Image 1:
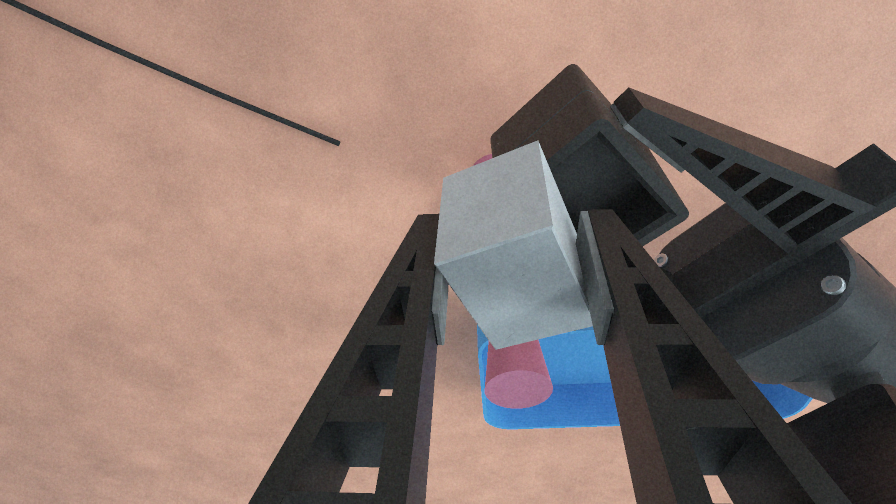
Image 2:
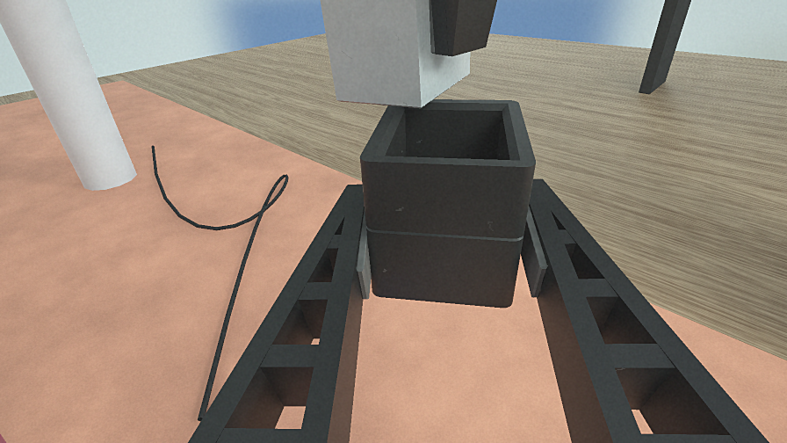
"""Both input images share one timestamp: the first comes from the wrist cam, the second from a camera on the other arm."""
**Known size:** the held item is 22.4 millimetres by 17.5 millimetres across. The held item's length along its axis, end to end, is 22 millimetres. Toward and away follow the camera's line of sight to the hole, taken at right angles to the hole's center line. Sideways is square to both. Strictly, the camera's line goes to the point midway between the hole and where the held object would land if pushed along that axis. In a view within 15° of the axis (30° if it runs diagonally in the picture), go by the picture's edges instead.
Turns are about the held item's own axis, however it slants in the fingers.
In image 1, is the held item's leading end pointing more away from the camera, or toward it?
Away
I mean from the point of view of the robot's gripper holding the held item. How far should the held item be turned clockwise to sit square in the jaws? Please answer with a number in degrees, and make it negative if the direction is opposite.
22
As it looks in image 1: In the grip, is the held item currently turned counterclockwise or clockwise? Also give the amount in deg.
Counterclockwise, 22 degrees
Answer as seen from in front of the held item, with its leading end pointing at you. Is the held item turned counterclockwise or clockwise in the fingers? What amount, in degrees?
Clockwise, 22 degrees
